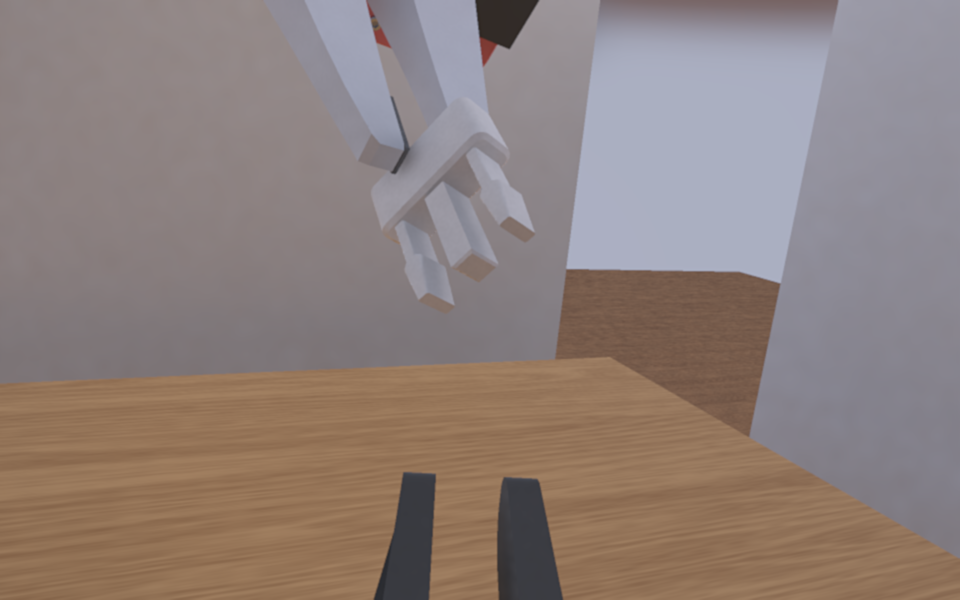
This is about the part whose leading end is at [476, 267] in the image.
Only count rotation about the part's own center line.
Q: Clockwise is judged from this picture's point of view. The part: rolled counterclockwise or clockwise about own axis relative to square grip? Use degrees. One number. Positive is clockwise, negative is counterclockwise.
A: 17

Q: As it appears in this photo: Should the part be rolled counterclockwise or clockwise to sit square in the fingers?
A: Counterclockwise

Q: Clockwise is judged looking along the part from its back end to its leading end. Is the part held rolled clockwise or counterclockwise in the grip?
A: Counterclockwise

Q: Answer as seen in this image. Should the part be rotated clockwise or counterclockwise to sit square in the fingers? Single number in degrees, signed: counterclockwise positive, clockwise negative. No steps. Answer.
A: 17
